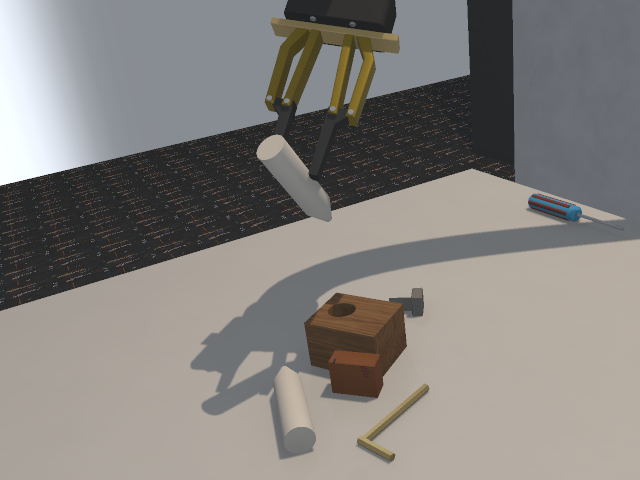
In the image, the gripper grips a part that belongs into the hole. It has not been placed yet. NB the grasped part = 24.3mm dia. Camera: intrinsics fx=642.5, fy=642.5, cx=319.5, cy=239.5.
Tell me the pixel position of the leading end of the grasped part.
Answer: (328, 219)

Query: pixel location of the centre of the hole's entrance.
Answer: (341, 309)

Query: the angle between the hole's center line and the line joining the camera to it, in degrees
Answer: 61

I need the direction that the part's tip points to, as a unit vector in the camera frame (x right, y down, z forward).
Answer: [0.47, 0.54, 0.70]

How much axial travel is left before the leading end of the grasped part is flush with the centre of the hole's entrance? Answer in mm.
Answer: 86.9 mm

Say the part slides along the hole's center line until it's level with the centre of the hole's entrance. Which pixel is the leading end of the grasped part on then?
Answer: (340, 307)

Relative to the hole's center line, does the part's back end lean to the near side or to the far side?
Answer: Near side

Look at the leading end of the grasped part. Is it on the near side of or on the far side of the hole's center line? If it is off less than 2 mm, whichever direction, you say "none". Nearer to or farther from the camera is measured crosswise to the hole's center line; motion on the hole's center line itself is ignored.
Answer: Far side

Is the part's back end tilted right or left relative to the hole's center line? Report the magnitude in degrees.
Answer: 22 degrees left

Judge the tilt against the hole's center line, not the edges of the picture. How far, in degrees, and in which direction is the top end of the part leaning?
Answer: 22° to the left
